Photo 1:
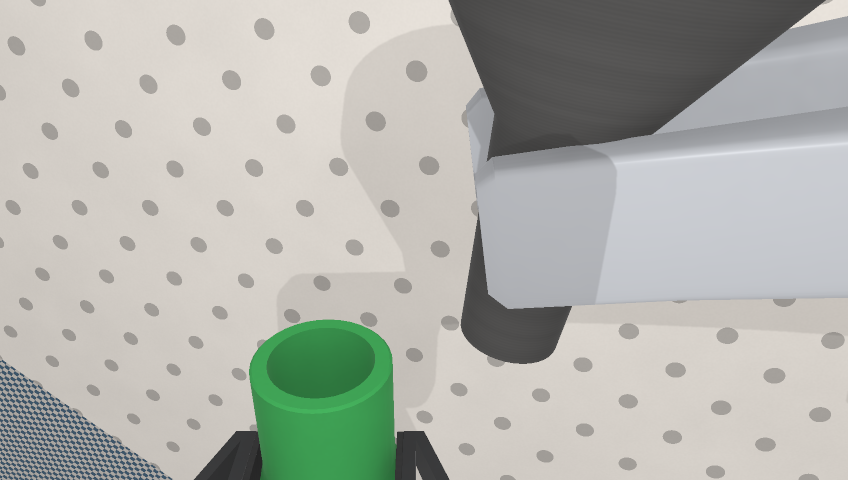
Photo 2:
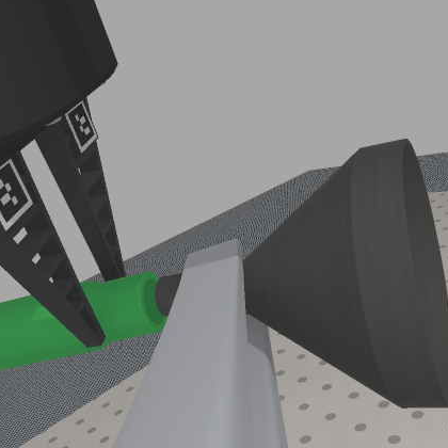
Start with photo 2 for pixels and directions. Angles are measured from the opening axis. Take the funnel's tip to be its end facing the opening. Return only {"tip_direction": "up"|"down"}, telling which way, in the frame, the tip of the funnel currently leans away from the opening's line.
{"tip_direction": "up"}
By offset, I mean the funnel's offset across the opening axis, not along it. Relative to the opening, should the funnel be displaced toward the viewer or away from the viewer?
Away from the viewer
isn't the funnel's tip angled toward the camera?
no
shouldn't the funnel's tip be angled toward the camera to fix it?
yes
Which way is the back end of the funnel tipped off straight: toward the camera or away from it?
The back end is tipped toward the camera.
